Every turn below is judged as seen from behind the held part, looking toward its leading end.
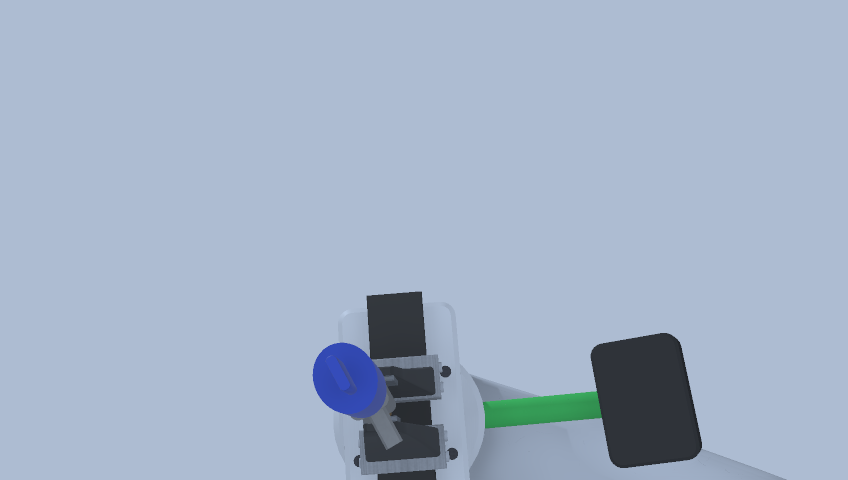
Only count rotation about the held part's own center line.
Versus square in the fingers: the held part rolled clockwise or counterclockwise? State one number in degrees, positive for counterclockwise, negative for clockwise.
-25

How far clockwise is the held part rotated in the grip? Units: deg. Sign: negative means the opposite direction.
25
